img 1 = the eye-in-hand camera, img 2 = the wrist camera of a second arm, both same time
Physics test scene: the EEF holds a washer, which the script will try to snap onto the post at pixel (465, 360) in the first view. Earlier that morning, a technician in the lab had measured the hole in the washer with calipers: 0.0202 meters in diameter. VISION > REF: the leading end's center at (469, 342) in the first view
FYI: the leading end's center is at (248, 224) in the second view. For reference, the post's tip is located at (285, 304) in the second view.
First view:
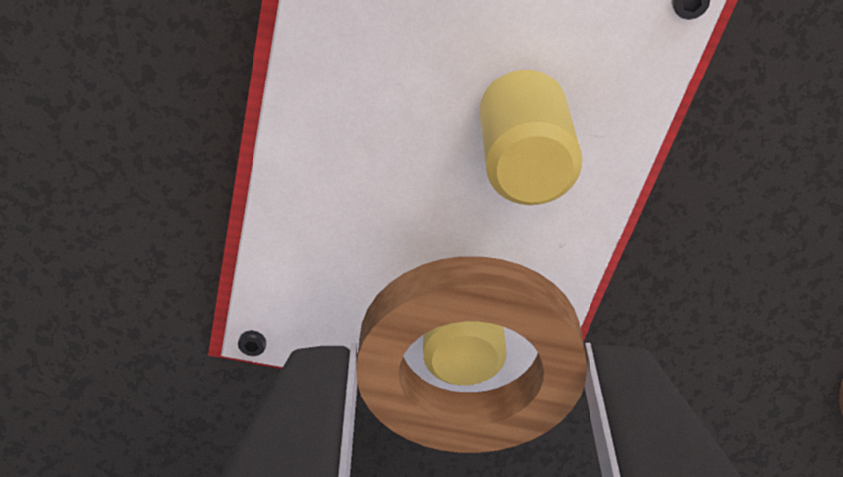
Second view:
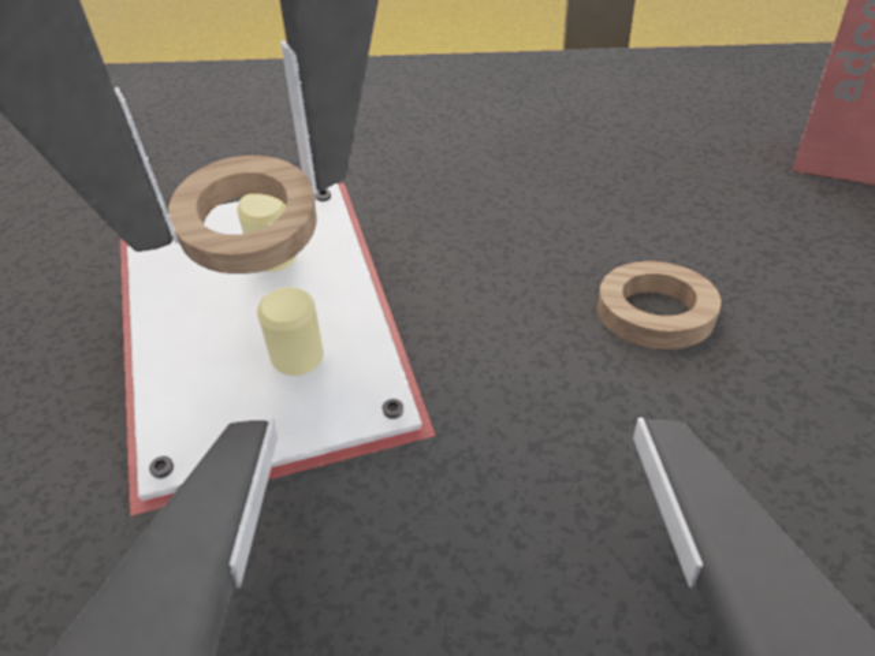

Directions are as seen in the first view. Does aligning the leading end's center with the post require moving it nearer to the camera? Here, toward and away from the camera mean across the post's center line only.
no
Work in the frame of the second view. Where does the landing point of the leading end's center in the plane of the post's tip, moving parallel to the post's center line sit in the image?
(259, 264)
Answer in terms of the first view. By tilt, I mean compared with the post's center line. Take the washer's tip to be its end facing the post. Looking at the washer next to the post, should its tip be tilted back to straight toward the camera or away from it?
Its tip should be tilted back away from the camera.
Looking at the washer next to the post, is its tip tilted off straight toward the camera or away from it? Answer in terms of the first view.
Its tip is tilted off toward the camera.
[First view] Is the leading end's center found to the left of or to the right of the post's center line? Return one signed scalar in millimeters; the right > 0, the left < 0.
1
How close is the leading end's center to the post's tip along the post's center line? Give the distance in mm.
13 mm
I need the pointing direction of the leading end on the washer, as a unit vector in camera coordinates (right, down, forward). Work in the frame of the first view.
[0.02, -0.59, 0.80]
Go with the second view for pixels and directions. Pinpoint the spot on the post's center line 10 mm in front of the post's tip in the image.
(278, 274)
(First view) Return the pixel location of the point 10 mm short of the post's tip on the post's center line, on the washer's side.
(467, 403)
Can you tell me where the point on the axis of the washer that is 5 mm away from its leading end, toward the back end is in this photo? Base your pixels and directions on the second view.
(243, 207)
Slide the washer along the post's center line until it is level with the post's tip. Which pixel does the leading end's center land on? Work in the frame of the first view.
(466, 287)
